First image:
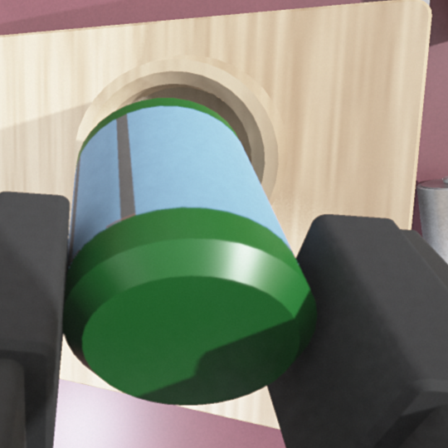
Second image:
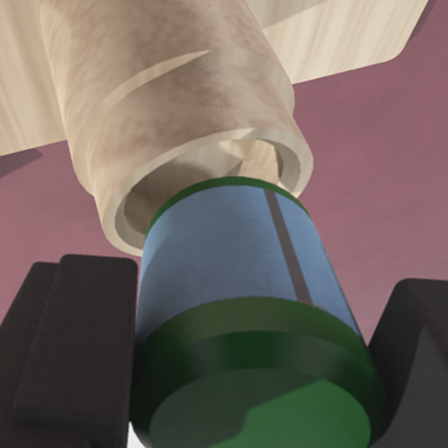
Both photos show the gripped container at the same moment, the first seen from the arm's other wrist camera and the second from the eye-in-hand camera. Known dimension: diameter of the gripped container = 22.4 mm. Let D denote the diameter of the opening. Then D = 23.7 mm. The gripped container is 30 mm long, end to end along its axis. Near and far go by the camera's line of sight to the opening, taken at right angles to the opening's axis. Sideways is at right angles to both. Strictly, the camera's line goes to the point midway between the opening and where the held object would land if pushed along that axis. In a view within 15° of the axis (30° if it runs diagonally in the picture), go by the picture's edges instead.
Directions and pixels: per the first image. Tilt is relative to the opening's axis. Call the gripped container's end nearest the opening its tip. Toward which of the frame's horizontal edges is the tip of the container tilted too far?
Toward the top edge
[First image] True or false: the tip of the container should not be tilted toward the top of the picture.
True
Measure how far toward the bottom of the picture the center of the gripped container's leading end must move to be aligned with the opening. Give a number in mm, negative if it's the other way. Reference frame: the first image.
0.0
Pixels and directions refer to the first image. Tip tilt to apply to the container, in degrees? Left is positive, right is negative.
-15°
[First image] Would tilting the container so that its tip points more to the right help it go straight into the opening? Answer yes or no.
yes
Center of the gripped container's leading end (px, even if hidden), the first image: [155, 164]
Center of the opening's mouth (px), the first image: [167, 161]
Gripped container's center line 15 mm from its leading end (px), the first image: [167, 236]
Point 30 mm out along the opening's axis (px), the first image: [117, 188]
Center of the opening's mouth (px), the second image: [206, 204]
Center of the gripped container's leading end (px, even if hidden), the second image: [226, 242]
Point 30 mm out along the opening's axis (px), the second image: [289, 418]
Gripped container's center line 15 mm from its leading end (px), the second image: [237, 319]
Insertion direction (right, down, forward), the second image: [-0.22, -0.85, 0.48]
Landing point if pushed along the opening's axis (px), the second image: [210, 203]
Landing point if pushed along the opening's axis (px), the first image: [163, 160]
